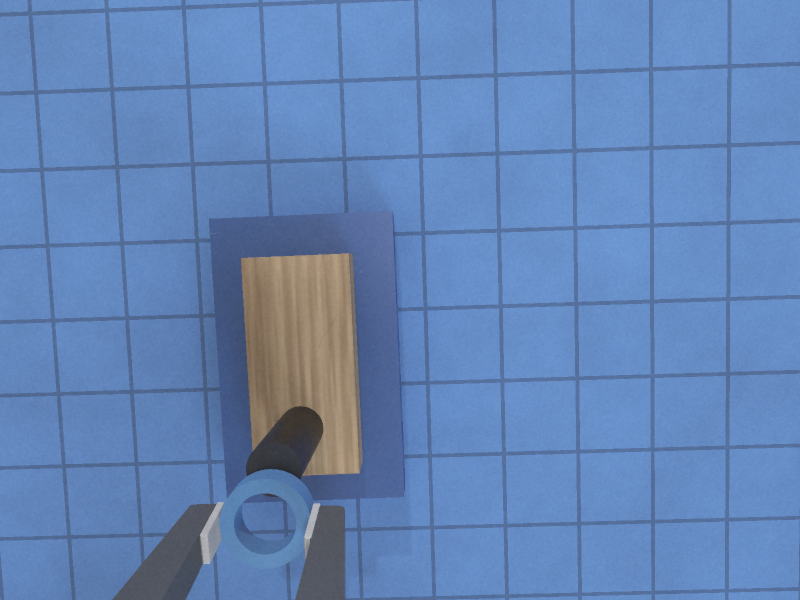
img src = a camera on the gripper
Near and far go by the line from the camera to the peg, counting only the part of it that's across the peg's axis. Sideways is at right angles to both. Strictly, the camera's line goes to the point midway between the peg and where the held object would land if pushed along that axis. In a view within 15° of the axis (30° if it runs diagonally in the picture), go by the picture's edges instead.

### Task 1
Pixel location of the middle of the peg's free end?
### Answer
(274, 469)

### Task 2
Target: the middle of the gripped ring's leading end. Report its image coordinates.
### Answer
(271, 511)

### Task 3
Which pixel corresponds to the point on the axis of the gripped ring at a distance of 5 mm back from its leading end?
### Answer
(267, 519)

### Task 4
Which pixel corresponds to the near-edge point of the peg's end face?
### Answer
(288, 446)

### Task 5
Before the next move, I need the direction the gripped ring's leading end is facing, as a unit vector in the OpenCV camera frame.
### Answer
[-0.01, -0.04, 1.00]

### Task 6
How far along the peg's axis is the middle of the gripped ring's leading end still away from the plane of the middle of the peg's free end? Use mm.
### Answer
3.5 mm

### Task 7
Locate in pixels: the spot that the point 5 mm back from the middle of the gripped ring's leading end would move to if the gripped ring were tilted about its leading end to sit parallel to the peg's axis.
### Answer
(267, 519)

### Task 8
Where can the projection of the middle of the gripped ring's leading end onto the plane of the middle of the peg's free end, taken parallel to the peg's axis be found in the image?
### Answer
(274, 506)

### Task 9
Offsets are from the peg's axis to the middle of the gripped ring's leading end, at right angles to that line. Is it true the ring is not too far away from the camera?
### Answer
No

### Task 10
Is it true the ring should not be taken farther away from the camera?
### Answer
Yes

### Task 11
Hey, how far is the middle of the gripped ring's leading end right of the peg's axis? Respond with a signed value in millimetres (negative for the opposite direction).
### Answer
5.4

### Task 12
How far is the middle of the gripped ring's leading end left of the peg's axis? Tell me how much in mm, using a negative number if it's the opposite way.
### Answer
-5.4

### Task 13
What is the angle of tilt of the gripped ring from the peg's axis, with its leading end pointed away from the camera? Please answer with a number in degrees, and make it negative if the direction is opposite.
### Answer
2

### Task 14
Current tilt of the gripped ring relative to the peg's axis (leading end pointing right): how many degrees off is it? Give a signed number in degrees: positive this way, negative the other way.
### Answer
0
